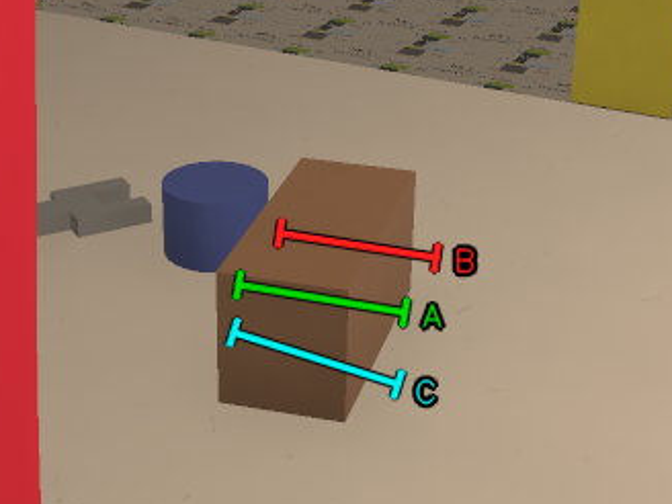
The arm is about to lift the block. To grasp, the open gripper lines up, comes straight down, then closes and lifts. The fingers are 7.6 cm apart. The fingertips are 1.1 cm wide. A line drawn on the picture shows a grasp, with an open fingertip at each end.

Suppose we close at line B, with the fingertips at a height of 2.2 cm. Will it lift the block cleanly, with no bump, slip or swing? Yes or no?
Yes
